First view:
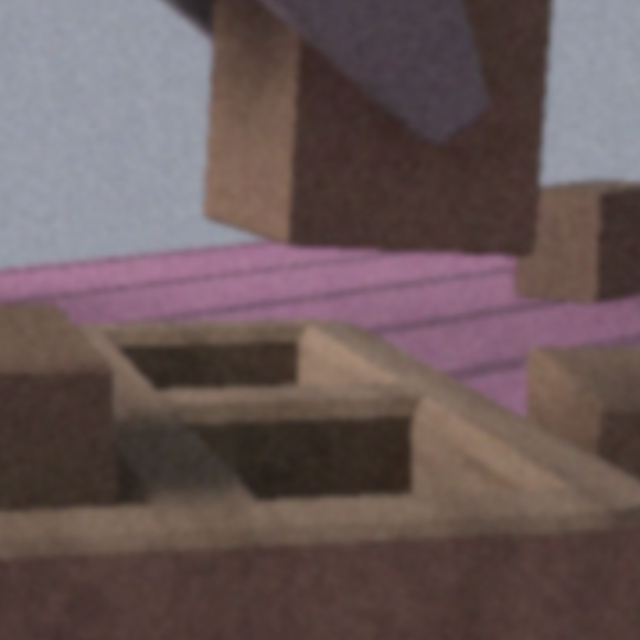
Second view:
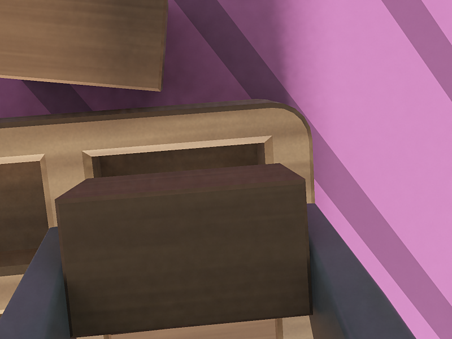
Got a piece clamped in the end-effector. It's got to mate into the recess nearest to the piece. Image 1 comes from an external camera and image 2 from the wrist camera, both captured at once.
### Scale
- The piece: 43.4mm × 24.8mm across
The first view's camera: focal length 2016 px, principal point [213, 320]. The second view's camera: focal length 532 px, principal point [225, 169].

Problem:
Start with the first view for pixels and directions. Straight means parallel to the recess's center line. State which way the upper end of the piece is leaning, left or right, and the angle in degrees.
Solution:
Right, 3 degrees
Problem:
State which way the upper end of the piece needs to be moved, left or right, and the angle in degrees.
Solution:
Left, 3 degrees
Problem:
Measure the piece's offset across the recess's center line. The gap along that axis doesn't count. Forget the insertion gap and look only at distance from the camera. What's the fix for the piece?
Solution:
Move it away from the camera.
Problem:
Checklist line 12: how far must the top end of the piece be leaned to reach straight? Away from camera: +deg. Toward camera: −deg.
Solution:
-3°
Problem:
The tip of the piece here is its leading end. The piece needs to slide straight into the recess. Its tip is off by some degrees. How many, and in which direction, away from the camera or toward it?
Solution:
3 degrees, toward the camera.
